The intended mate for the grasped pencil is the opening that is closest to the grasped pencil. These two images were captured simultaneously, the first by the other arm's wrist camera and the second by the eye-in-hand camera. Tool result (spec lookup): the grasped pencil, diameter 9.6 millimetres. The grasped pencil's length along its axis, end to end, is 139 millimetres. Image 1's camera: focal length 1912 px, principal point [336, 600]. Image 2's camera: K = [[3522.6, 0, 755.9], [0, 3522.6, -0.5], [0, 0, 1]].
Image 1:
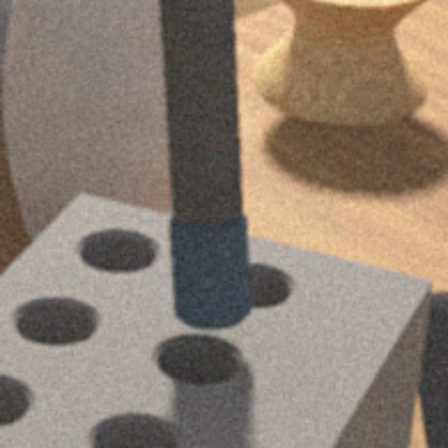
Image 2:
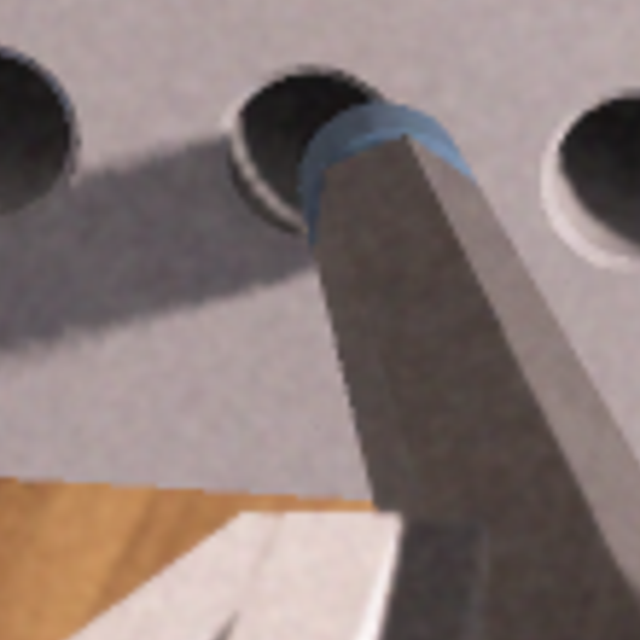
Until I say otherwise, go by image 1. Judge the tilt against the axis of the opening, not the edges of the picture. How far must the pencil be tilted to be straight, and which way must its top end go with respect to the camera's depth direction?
10.6 degrees, top end toward the camera
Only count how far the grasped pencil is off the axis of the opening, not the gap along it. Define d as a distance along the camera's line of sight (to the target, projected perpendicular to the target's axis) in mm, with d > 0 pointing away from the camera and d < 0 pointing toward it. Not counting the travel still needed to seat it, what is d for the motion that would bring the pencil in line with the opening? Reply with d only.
-4.1
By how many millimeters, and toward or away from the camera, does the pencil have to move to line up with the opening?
4.1 mm toward the camera.
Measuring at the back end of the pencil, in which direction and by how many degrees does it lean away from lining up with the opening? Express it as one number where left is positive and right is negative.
+5.4°
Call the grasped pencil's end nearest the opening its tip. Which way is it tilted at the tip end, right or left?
right
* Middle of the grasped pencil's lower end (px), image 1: [213, 318]
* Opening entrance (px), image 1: [198, 358]
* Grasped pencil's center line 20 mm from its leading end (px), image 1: [205, 162]
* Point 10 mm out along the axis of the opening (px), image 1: [201, 289]
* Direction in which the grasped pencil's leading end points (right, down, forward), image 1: [0.02, 0.86, 0.51]
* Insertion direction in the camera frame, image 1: [-0.08, 0.75, 0.65]
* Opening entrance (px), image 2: [310, 159]
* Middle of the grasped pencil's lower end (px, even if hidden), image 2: [381, 182]
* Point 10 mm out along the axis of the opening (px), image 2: [291, 210]
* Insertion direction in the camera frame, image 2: [-0.01, -0.24, 0.97]
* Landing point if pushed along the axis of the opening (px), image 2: [386, 166]
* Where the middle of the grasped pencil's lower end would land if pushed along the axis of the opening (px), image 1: [212, 341]
